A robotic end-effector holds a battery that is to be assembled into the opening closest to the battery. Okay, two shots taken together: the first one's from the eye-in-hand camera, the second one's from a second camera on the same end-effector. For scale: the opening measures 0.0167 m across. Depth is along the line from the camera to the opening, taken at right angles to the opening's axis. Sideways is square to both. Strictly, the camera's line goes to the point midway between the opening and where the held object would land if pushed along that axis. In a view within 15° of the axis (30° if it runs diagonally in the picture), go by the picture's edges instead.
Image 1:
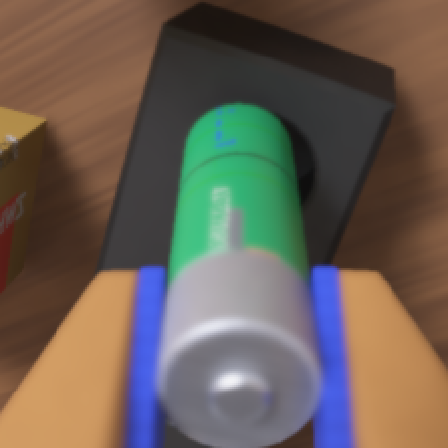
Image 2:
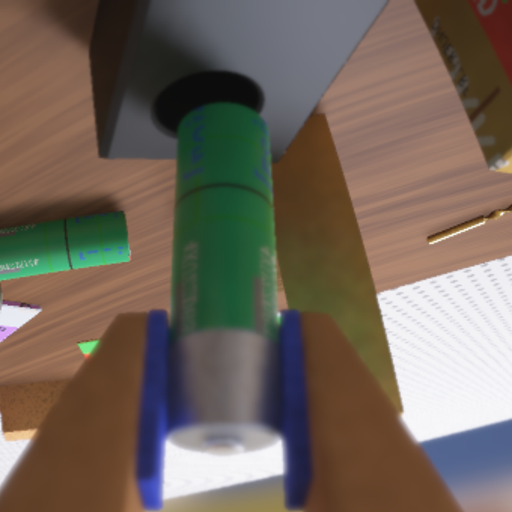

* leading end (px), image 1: [238, 152]
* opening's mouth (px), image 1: [255, 171]
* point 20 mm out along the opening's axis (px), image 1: [230, 223]
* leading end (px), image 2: [223, 132]
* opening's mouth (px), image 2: [207, 108]
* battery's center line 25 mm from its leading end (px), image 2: [223, 265]
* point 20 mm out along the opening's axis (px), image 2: [230, 216]
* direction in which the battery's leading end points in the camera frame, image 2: [0.01, -0.95, 0.31]
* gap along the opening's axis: 2.7 mm
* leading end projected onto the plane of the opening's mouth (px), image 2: [220, 119]
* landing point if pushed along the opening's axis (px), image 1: [242, 146]
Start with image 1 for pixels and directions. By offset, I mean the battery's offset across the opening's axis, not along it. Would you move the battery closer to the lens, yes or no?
No
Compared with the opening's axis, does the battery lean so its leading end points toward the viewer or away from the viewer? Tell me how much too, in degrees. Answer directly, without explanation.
2° toward
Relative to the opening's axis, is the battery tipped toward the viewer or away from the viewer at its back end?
away
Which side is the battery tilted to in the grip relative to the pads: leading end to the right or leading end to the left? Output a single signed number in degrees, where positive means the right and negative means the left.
0
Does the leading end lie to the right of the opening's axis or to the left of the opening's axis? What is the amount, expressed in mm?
3.2 mm left
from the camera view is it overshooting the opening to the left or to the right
to the left
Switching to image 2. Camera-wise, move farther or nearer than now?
Nearer
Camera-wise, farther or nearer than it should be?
Farther
